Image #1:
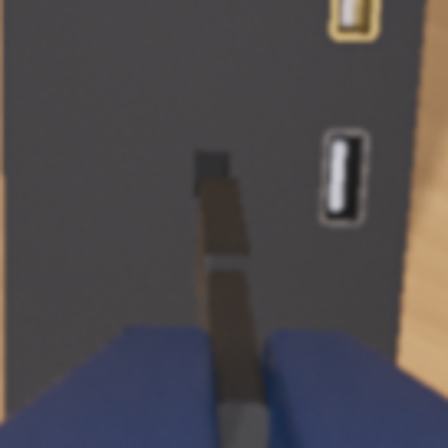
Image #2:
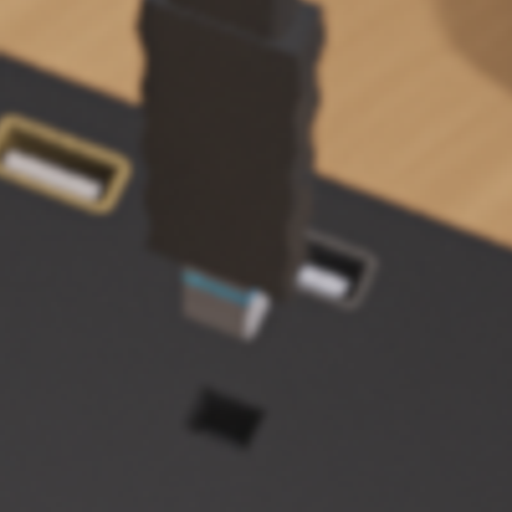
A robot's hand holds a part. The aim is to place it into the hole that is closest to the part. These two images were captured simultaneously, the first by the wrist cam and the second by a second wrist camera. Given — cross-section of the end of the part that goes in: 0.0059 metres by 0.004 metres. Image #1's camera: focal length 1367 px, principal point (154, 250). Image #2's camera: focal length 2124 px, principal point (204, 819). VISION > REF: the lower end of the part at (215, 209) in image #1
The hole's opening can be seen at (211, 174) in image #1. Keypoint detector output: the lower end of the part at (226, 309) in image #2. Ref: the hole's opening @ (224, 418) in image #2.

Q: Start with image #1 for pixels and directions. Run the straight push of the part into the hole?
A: Yes. It's lined up and straight, so guide it straight in.
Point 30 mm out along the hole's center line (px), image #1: (217, 231)
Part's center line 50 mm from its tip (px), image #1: (228, 347)
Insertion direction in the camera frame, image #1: [0.02, -0.28, 0.96]
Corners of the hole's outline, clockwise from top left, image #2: (201, 384), (266, 410), (246, 453), (181, 427)
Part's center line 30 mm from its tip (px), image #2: (230, 92)
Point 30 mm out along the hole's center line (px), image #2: (227, 244)
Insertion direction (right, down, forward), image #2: [0.00, 0.29, 0.96]
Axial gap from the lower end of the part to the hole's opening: 19.8 mm
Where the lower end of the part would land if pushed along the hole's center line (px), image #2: (224, 418)
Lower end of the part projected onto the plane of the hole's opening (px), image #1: (211, 174)
